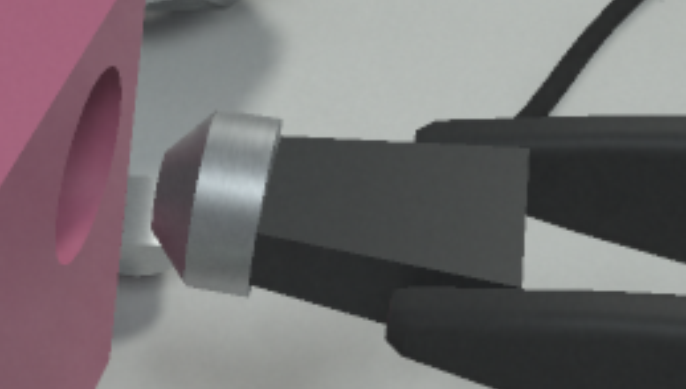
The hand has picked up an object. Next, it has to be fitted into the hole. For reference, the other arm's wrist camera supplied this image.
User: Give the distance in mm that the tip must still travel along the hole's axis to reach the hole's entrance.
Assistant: 5.3 mm
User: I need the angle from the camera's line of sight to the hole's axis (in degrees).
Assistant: 77.5
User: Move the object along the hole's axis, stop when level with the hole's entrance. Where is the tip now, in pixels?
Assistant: (103, 177)
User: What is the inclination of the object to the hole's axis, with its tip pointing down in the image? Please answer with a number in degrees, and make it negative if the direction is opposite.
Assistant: +4.4
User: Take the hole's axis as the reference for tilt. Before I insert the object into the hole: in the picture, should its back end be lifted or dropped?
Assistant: Dropped
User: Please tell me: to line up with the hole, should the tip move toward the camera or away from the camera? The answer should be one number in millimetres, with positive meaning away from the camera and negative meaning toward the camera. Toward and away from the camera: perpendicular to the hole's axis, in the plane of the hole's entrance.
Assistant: -7.0
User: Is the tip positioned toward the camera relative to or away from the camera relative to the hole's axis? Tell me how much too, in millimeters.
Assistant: 7.0 mm away
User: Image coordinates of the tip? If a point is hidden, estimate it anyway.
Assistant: (160, 191)
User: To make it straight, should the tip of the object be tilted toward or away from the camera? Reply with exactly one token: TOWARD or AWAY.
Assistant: AWAY
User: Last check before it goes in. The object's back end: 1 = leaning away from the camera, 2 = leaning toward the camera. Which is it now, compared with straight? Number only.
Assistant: 1
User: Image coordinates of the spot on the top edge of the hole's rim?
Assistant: (114, 66)
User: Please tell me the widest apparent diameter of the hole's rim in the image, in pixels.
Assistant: 204
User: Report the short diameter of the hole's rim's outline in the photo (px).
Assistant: 44
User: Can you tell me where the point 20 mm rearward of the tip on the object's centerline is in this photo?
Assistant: (386, 228)
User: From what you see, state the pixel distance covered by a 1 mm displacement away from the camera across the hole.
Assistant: 2.5
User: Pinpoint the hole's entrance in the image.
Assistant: (89, 166)
